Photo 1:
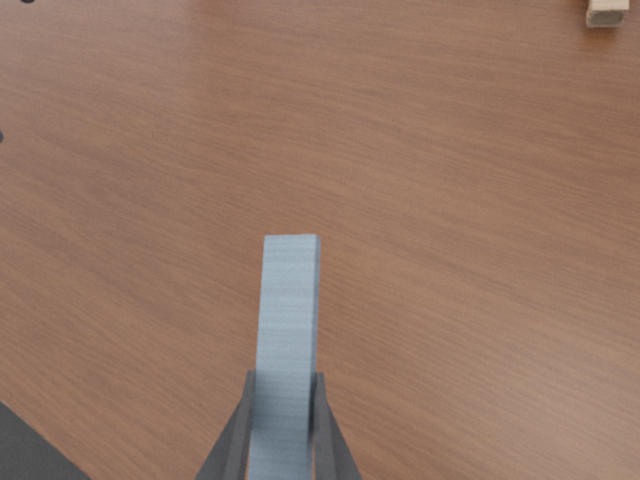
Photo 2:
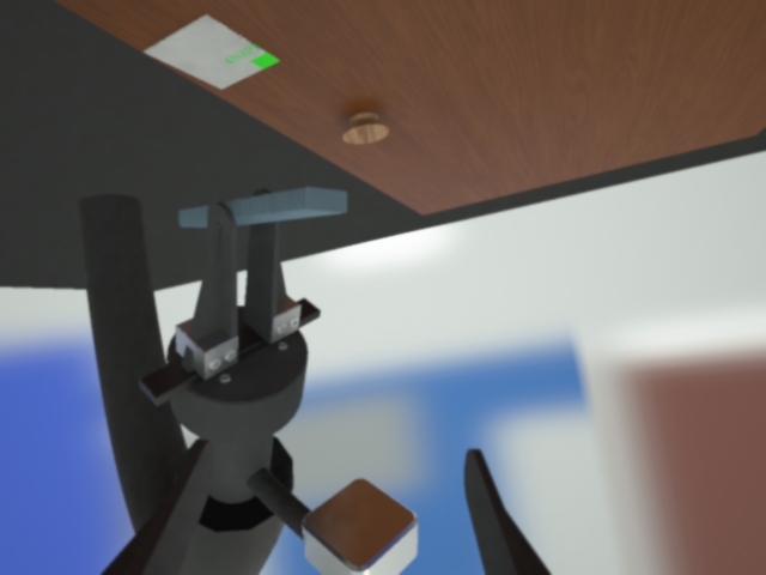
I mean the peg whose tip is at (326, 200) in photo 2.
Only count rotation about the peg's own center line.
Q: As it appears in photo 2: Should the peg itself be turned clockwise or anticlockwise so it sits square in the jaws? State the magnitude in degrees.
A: anticlockwise, 19°
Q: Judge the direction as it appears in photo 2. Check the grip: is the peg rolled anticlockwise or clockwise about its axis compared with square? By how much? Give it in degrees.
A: clockwise, 19°
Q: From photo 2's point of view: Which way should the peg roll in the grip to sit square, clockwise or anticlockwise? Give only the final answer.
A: anticlockwise
